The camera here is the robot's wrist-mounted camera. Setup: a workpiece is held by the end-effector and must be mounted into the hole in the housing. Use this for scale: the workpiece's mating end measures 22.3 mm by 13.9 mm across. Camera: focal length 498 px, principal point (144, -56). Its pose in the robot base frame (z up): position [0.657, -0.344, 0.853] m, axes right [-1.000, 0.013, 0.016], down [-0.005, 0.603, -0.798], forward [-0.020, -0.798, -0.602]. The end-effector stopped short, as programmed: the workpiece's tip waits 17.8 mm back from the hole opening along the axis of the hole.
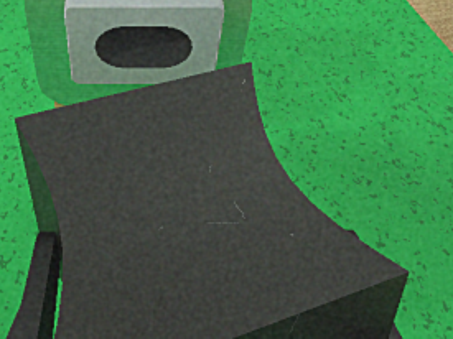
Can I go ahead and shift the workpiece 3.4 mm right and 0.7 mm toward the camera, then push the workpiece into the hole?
No. Tilt the workpiece's back end 15 degrees left and 12 degrees away from the camera, pivoting on its leading end. Then make that move, and guide it straight in.
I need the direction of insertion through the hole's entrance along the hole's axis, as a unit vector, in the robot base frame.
[0.00, -1.00, 0.00]
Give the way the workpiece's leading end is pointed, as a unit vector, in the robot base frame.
[0.26, -0.94, -0.20]
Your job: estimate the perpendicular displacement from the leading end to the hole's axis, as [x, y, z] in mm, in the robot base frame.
[-3.4, 0.0, 0.7]
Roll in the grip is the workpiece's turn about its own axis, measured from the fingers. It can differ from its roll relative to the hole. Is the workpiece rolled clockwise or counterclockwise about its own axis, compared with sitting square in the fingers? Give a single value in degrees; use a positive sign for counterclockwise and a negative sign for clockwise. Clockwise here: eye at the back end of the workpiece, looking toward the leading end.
2
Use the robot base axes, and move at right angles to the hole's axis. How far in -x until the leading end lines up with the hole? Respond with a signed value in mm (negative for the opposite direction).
3.4
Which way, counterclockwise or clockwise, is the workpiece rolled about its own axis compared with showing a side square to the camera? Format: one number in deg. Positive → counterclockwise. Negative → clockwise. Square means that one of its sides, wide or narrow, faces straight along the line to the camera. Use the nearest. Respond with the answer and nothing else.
-11
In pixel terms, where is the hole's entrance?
(143, 48)
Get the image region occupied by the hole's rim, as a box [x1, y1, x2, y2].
[95, 26, 192, 68]
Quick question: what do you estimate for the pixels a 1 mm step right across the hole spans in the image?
4.2
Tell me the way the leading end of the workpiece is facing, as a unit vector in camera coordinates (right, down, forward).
[-0.28, -0.41, 0.87]
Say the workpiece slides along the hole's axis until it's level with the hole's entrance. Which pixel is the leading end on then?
(129, 50)
